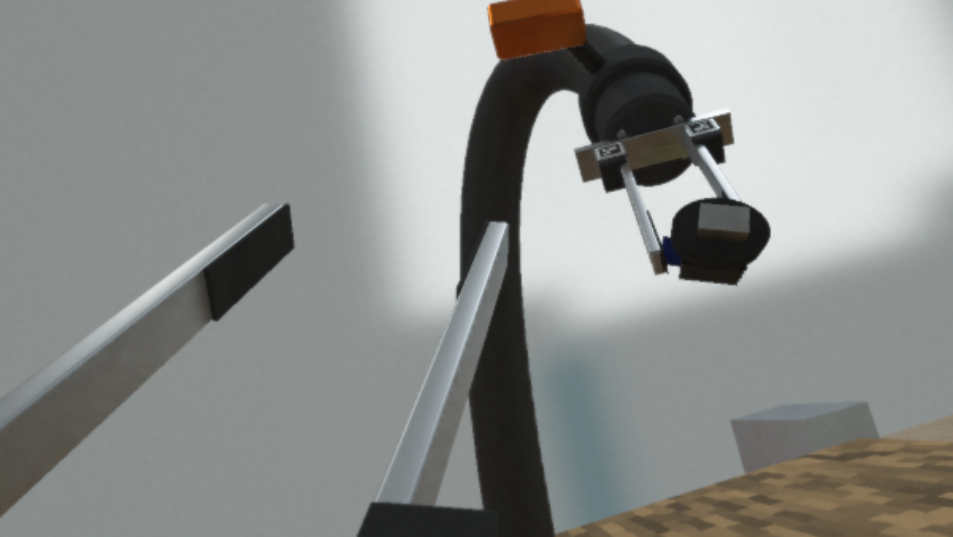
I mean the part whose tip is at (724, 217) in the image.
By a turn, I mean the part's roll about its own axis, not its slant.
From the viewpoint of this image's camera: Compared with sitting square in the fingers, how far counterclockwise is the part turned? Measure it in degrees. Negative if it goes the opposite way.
-21
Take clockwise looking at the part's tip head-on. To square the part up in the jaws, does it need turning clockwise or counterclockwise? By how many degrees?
counterclockwise, 21°
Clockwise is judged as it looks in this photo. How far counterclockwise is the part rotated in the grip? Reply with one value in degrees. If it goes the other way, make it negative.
-21
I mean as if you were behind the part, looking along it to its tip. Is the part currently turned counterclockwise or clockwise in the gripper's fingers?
counterclockwise
